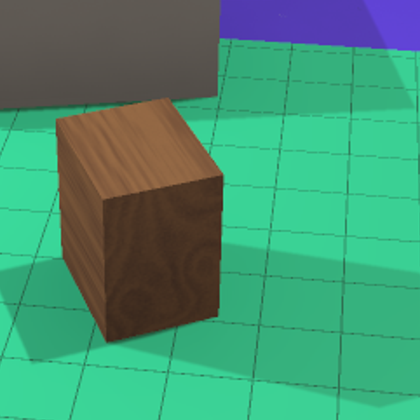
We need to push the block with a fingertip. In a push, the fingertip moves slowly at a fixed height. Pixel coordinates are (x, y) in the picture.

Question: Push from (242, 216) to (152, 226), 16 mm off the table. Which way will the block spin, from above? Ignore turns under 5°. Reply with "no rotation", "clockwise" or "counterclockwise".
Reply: counterclockwise
